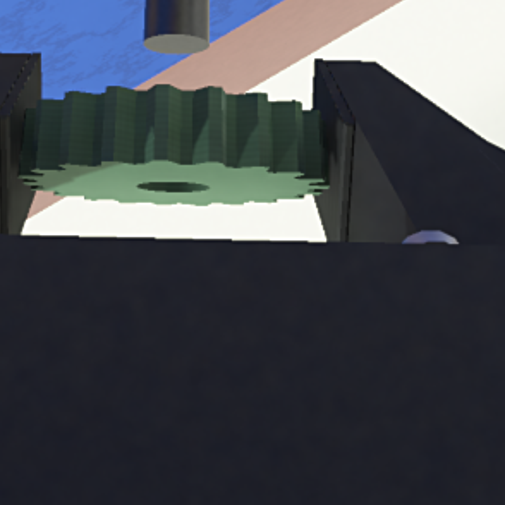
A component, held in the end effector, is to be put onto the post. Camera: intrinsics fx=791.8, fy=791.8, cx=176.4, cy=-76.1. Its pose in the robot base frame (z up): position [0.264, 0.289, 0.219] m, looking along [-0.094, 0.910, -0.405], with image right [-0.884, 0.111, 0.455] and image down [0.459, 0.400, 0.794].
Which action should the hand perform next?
It's lined up and straight, so guide it straight on.

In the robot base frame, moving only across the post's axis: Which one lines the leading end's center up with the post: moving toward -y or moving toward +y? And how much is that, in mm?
0.0 mm

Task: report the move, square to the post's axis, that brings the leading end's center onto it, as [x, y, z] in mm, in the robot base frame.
[0.0, 0.0, 0.0]

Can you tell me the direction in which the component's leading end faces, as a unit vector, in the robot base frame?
[-0.47, 0.04, -0.88]
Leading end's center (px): (174, 122)
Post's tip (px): (176, 44)
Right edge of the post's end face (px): (209, 45)
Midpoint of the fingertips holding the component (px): (176, 116)
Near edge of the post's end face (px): (176, 34)
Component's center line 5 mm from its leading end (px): (173, 163)
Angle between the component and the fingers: 53°
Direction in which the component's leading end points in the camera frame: [0.02, -0.90, 0.44]
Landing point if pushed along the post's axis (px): (176, 44)
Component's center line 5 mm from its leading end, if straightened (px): (173, 163)
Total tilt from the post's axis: 0°
